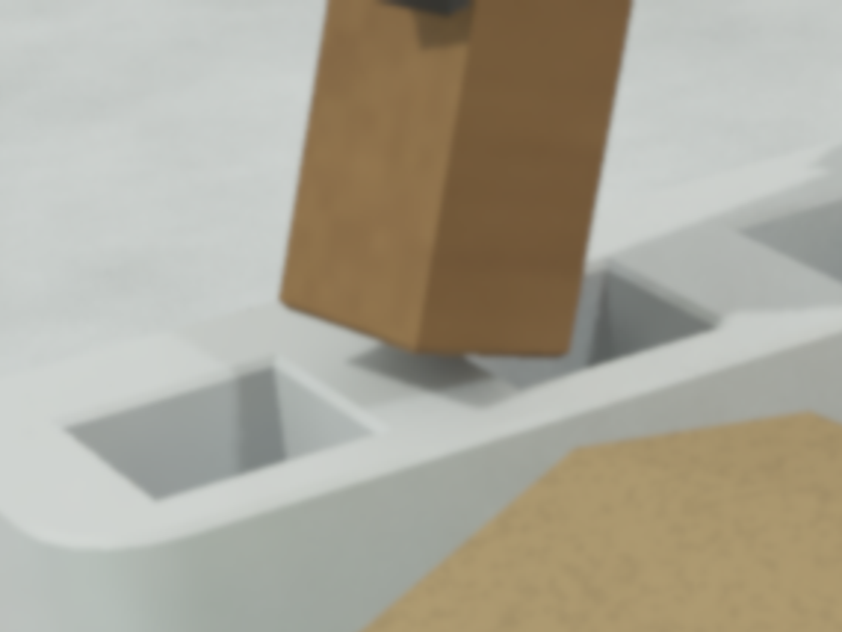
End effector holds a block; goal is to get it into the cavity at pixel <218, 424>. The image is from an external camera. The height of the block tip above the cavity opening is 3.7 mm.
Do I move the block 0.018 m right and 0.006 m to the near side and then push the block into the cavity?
Not yet. That move goes the wrong way. Tilt the block's back end 17° left and 13° to the near side, pivoting on its tip. Twist it 13° clockwise, as seen from its back end. Move the block 0.018 m left and 0.006 m to the near side. Then guide it straight in.
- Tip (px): (422, 334)
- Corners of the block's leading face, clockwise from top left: (288, 310), (429, 316), (556, 359), (414, 354)
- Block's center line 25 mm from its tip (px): (472, 47)
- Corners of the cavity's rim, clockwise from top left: (59, 420), (273, 358), (380, 429), (158, 497)
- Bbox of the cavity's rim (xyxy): [59, 358, 380, 497]
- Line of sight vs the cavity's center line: 67°
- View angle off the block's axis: 82°
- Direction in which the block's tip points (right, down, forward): [-0.18, 0.95, 0.24]
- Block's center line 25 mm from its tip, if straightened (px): (390, 56)
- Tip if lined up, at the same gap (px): (212, 385)
